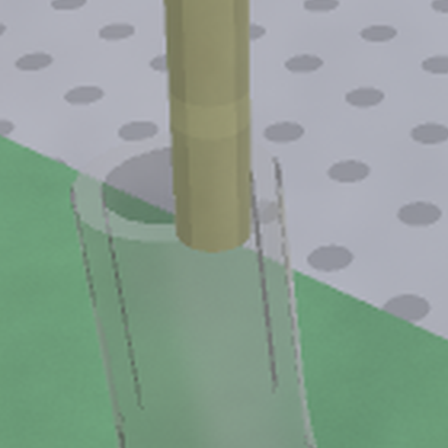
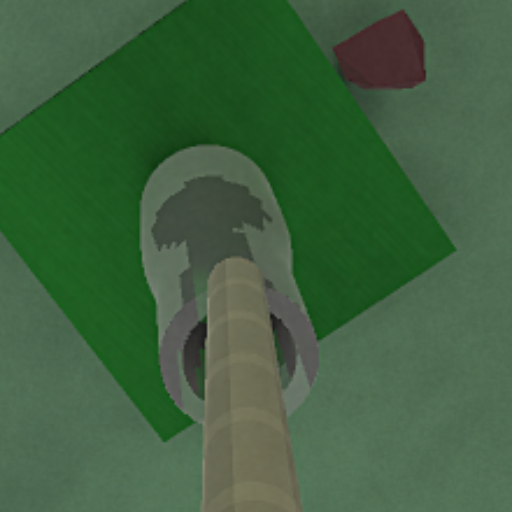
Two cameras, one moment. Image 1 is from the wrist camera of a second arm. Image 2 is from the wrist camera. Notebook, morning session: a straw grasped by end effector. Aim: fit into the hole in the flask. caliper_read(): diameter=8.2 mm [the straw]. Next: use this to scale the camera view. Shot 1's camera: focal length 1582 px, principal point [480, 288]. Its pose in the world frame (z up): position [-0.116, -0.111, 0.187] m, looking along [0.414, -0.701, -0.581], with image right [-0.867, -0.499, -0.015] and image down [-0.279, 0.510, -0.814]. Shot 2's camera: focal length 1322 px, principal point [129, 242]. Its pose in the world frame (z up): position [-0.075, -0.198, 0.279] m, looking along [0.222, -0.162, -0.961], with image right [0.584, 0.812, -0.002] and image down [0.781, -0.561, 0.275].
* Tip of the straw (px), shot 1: [213, 228]
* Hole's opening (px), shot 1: [177, 183]
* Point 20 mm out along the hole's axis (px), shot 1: [153, 24]
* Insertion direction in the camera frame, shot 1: [0.02, 0.81, 0.58]
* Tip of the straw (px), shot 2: [236, 284]
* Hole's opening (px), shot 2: [239, 359]
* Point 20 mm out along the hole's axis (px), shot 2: [250, 411]
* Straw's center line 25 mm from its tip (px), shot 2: [238, 325]
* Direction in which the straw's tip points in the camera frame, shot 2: [0.06, -0.18, 0.98]
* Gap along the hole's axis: 0.6 mm
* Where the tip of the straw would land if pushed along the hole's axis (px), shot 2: [235, 283]
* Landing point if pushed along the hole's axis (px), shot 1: [214, 233]
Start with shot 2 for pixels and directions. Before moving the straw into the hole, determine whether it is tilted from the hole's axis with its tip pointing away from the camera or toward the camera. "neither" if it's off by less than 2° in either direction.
Away
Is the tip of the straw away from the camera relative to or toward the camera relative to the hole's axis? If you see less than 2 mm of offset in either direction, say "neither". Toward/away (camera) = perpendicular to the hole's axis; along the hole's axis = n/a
Toward
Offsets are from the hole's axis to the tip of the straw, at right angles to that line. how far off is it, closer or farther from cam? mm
closer, 11.8 mm
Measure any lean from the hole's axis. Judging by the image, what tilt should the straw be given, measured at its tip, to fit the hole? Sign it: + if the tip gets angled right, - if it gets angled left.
-2°
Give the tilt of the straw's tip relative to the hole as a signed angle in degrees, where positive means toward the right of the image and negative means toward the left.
+2°
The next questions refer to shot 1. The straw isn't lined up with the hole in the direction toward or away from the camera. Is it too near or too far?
Too near
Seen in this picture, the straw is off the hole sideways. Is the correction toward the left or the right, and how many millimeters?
Toward the left, 3.3 mm
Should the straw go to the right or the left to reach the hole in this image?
The left
